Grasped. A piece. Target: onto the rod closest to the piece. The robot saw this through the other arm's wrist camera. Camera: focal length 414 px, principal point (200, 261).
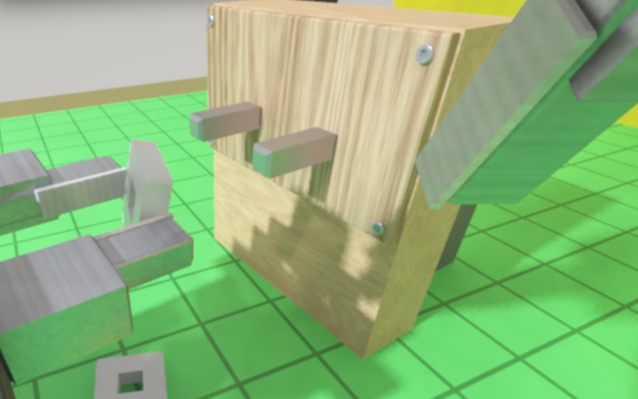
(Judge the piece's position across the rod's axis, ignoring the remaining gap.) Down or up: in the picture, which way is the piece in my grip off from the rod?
down
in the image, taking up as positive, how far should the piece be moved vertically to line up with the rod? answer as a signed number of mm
+3.4 mm
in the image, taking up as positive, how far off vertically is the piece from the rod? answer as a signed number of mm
-3.4 mm
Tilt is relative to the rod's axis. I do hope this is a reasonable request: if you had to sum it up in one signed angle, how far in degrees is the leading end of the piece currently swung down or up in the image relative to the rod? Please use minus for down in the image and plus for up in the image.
-19°
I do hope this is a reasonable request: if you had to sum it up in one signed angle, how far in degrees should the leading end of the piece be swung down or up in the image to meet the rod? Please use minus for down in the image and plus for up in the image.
+19°
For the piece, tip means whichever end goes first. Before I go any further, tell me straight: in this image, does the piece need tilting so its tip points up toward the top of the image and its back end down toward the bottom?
Yes
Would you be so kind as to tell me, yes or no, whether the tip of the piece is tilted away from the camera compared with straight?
No
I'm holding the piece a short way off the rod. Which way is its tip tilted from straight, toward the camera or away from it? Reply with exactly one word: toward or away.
toward
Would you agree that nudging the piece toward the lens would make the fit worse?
No
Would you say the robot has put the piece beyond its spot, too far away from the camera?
Yes
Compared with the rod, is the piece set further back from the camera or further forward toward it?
Further back
